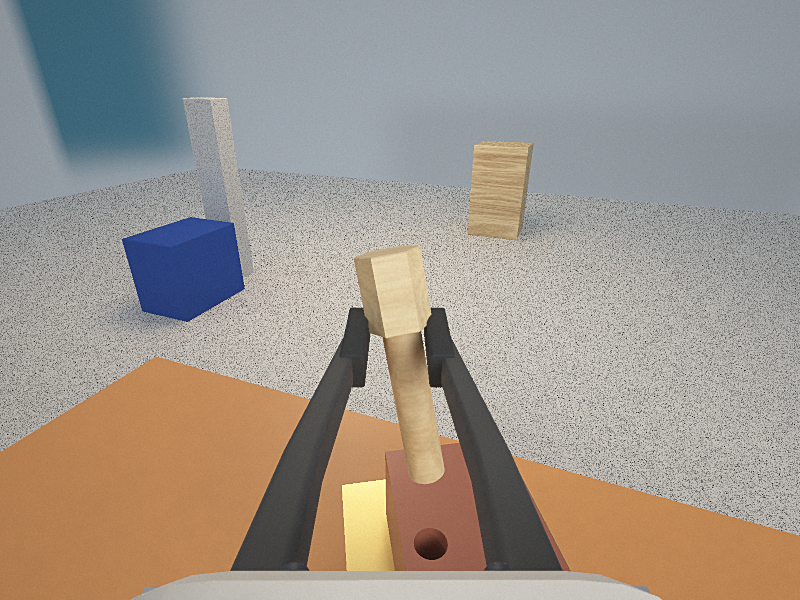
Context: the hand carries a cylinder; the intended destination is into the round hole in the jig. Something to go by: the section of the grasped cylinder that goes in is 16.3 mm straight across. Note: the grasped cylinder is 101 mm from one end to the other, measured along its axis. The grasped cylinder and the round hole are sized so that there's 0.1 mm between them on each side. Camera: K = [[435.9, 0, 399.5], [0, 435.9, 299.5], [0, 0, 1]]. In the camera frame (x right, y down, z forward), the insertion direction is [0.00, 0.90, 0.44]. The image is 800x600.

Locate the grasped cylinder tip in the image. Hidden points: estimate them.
(427, 474)

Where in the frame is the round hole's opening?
(430, 543)

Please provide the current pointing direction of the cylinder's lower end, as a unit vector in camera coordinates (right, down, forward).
[0.17, 0.96, 0.22]

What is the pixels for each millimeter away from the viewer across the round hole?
1.9

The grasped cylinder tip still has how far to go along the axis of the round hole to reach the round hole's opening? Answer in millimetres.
43 mm

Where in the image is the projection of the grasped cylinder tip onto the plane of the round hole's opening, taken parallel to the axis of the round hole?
(424, 537)

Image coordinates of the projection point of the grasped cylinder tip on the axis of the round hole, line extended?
(434, 479)

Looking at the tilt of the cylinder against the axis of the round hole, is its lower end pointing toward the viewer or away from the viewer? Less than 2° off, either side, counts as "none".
toward

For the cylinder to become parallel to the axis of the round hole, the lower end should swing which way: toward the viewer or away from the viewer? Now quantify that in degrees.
12° away

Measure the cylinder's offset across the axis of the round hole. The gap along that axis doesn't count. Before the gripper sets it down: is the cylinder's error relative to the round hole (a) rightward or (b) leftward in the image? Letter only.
b

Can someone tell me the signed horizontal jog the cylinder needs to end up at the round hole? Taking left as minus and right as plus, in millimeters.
+3 mm

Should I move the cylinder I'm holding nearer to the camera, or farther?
I should move it nearer.

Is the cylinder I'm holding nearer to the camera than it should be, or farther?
It's farther than it should be.

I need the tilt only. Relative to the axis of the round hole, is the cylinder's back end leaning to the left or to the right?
left
